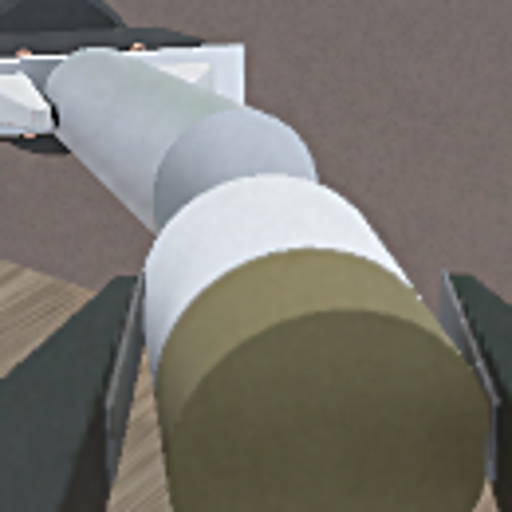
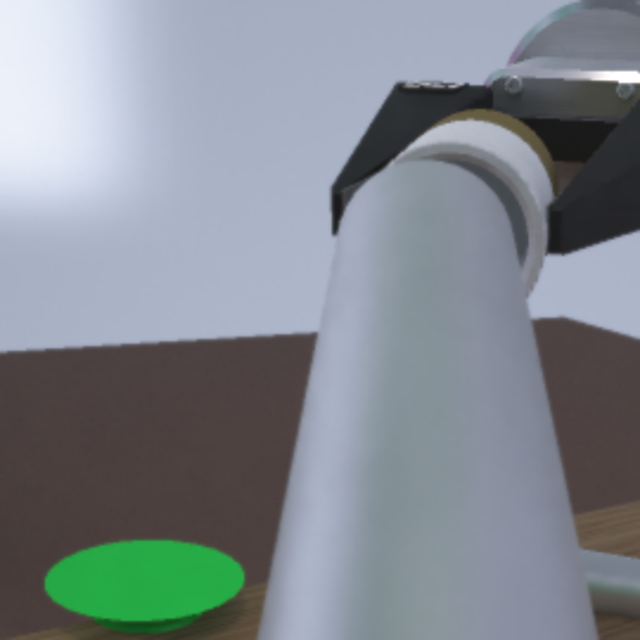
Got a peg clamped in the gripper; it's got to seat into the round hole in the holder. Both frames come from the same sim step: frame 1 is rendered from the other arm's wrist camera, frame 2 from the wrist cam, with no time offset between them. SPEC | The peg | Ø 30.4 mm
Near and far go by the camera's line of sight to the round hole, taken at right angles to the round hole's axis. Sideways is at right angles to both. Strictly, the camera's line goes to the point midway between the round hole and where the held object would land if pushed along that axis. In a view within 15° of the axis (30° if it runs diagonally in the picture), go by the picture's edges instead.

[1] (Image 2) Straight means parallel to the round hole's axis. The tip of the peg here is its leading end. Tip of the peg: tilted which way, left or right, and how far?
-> 9° to the left
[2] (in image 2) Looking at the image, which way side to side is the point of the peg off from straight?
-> Left
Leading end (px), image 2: (425, 251)
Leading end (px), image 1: (236, 195)
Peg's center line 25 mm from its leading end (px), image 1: (199, 170)
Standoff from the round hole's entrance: 32 mm
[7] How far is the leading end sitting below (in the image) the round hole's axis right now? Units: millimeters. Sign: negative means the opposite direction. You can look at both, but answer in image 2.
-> -6
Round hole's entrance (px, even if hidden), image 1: (264, 292)
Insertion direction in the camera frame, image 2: [0.14, -0.50, 0.86]
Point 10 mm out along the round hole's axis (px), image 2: (443, 254)
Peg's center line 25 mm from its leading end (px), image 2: (426, 308)
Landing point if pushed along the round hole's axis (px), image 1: (264, 258)
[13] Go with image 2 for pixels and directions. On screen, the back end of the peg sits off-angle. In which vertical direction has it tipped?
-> Down
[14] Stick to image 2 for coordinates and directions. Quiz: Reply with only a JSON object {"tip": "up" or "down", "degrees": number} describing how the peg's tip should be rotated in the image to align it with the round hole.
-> {"tip": "down", "degrees": 6}
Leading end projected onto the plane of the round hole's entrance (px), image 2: (451, 213)
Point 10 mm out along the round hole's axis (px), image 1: (254, 268)
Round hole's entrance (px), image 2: (450, 242)
